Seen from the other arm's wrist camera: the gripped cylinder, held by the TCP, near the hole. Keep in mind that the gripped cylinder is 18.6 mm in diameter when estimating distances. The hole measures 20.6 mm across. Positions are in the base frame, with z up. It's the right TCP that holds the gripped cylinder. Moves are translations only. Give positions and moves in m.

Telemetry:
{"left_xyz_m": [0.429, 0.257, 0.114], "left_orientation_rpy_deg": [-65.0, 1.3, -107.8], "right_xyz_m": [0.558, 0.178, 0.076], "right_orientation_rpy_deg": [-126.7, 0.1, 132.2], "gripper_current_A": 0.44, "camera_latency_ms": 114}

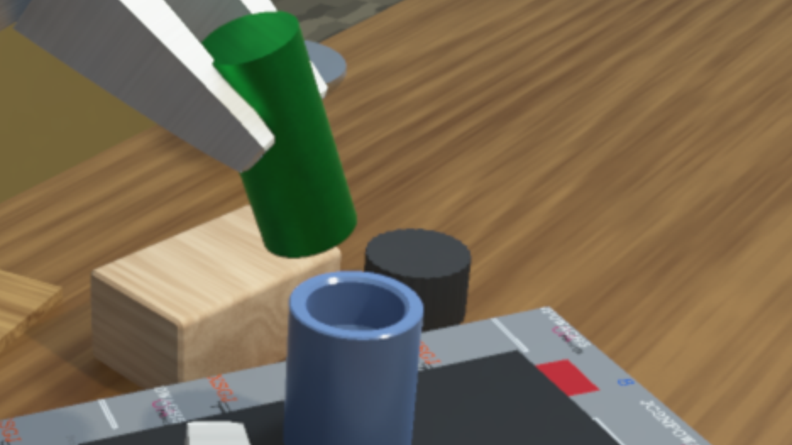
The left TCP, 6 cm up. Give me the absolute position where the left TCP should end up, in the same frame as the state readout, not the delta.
[0.429, 0.257, 0.174]
